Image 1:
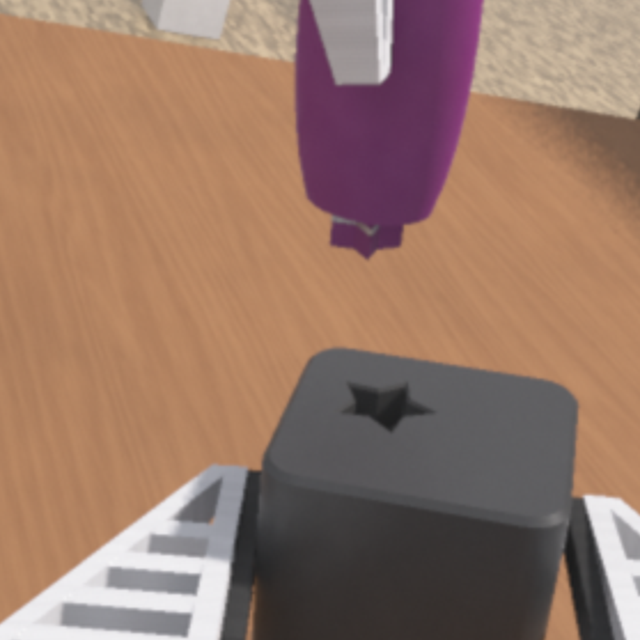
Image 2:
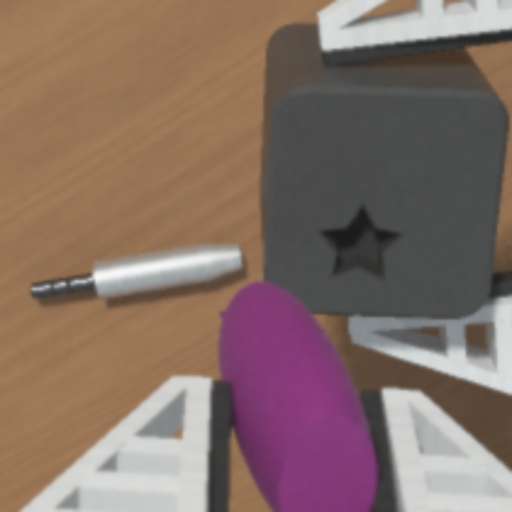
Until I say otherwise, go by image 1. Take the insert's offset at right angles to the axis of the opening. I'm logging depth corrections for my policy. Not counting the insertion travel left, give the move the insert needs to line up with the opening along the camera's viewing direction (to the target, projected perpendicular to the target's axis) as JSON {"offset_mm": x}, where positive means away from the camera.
{"offset_mm": -14.7}

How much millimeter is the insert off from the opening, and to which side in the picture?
3.9 mm to the left

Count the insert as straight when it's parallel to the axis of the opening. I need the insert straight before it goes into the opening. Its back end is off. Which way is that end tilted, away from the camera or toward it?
Toward the camera.

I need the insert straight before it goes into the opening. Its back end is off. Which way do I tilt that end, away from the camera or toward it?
Away from the camera.

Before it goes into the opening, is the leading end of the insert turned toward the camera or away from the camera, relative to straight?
away
